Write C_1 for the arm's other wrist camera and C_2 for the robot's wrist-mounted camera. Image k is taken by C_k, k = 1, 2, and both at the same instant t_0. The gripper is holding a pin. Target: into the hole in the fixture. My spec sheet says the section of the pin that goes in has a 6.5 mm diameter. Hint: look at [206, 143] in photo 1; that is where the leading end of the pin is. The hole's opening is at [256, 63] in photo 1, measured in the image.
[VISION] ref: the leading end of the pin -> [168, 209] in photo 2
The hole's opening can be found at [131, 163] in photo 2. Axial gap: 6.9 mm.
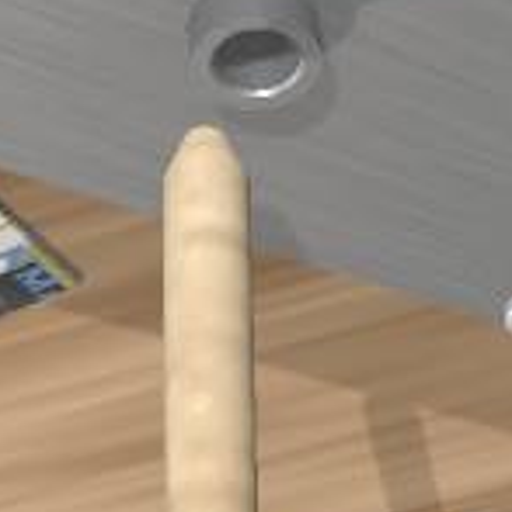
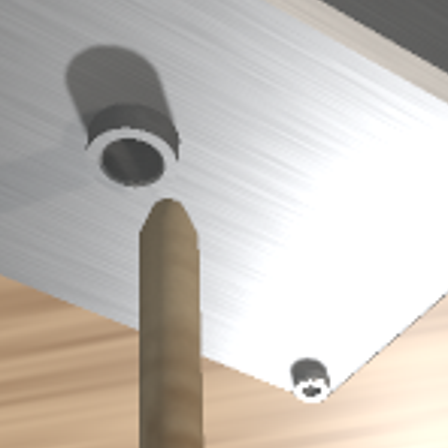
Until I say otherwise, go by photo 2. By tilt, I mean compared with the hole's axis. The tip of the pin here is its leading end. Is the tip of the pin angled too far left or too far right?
Too far left

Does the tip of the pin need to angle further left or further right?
Further right

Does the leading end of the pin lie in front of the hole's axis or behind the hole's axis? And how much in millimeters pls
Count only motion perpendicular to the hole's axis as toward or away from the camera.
In front, 0.9 mm

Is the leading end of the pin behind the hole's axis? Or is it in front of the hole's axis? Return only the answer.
In front

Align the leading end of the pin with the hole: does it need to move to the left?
Yes

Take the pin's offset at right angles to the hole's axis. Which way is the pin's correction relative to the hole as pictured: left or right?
Left
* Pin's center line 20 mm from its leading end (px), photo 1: [209, 360]
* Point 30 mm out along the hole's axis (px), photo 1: [292, 394]
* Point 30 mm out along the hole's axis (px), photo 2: [113, 384]
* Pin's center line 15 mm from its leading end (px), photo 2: [169, 323]
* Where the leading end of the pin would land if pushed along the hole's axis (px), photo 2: [171, 161]
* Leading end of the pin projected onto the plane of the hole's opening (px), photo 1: [199, 71]
